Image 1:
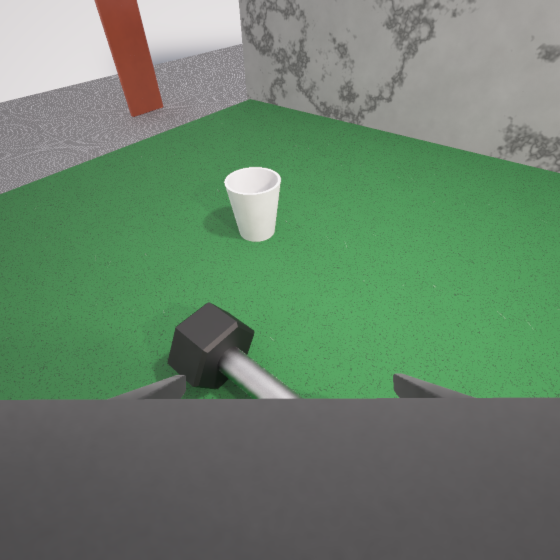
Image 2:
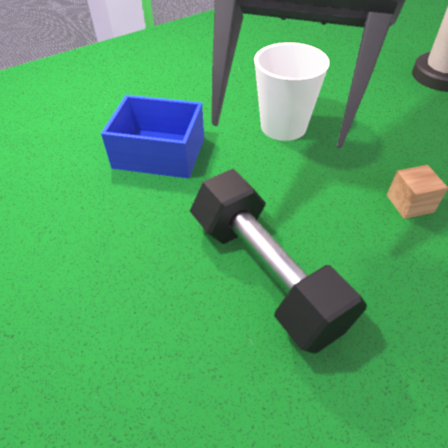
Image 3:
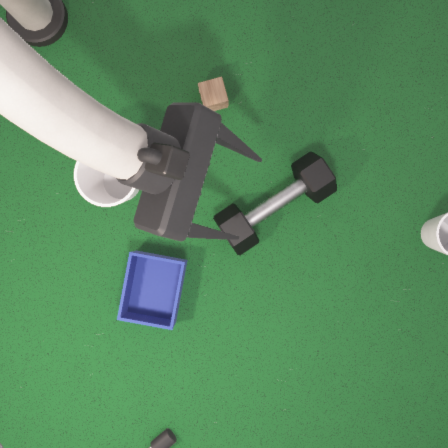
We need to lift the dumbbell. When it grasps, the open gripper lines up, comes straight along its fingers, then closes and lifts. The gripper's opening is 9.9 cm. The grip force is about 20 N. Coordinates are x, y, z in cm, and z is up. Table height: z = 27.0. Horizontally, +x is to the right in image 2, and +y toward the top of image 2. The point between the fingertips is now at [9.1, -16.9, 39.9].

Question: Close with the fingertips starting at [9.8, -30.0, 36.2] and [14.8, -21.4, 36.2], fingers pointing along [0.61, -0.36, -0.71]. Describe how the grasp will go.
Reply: The fingers miss it, and close on air.
